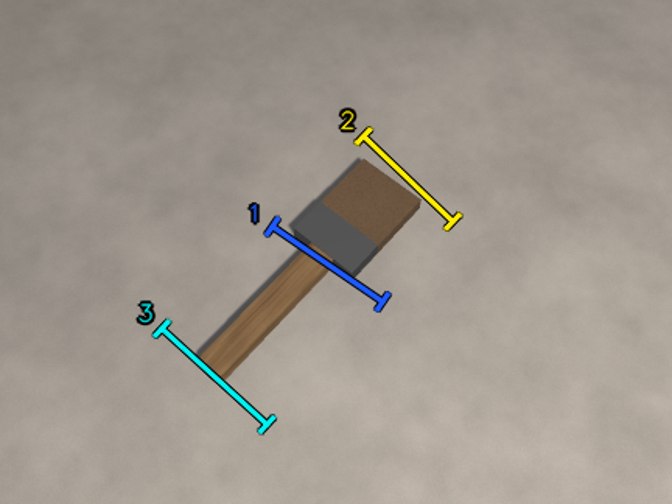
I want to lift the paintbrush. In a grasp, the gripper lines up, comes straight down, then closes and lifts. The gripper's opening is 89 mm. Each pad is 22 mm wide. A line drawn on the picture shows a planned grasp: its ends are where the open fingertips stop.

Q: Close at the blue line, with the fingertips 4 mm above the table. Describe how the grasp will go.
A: It's held firmly, and lifts cleanly.
